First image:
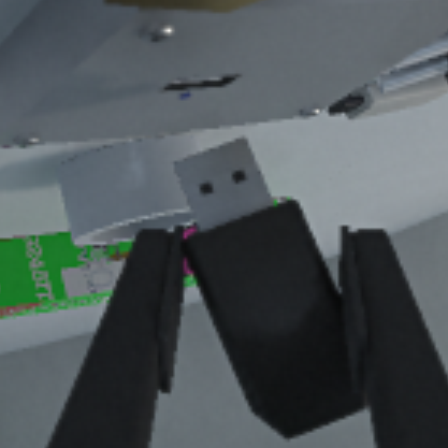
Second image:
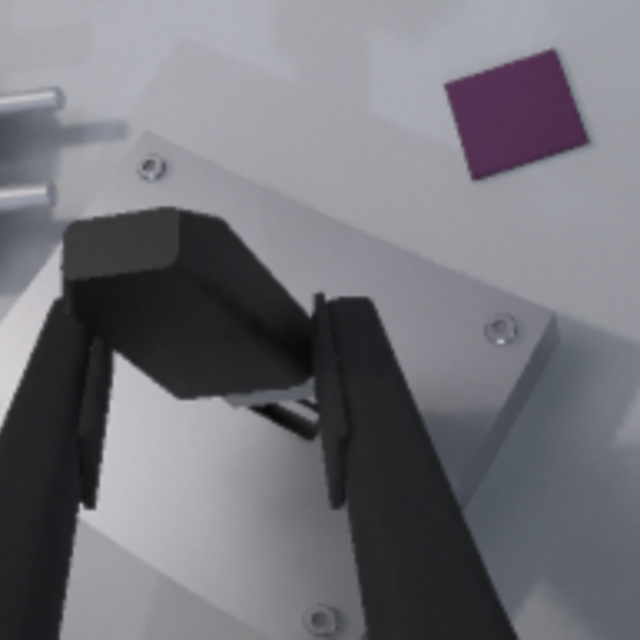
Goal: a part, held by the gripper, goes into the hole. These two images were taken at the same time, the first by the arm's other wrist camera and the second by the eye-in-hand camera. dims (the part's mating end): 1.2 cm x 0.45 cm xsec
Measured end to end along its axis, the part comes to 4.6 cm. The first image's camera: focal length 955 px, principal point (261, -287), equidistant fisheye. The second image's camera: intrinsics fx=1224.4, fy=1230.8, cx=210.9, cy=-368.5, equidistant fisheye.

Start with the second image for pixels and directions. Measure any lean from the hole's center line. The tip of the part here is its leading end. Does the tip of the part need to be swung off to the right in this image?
No.
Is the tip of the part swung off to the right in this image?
Yes.
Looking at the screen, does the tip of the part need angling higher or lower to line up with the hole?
Higher
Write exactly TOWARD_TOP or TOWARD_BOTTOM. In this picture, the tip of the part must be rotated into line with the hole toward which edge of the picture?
TOWARD_TOP
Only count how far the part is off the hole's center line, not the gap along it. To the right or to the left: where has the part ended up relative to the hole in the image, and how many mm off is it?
To the right, 2 mm
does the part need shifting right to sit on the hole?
no
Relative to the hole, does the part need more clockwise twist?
Yes.
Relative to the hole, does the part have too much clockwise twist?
No.
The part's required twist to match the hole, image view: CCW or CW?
CW
